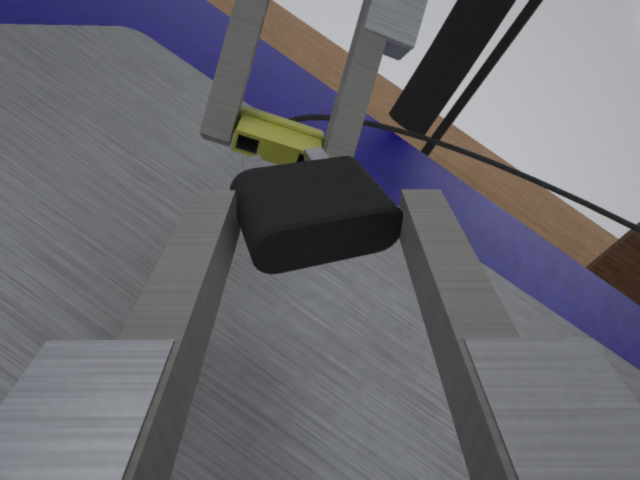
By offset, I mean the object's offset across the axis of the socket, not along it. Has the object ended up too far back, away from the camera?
No
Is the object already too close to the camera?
Yes
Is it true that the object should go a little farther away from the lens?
Yes
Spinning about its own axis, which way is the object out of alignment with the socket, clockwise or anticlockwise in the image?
It's out anticlockwise.
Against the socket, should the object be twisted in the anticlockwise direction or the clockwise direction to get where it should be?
clockwise
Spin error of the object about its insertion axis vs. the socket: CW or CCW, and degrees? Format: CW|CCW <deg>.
CCW 18
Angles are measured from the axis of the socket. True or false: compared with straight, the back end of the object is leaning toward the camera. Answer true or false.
false
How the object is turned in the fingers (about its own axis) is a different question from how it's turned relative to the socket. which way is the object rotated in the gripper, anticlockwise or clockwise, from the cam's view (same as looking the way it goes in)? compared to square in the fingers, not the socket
clockwise
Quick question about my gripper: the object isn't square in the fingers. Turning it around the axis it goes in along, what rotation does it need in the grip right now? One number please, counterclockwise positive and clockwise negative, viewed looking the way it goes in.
3°
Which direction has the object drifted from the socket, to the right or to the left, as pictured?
It has drifted to the right.
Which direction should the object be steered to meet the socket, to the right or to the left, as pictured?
It should be steered to the left.
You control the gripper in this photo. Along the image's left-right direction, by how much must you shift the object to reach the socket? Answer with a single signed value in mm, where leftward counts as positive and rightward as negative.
+1.6 mm
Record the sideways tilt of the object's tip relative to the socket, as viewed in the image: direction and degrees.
Left, 19°
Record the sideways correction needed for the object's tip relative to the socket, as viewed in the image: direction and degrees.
Right, 19°
